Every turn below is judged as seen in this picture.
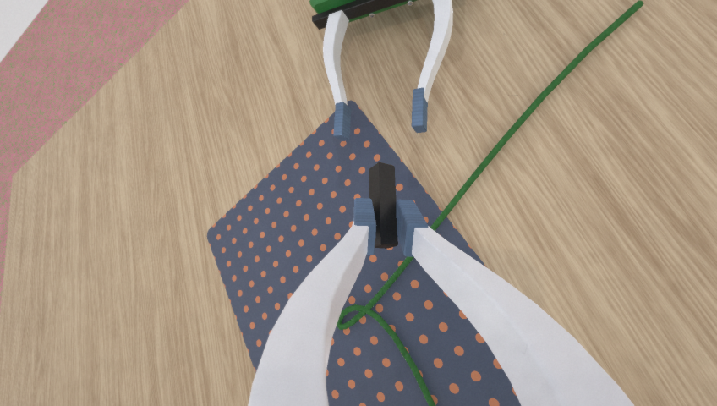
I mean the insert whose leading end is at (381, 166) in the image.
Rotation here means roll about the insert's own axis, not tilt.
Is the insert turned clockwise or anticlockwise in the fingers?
clockwise
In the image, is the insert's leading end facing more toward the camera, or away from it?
away
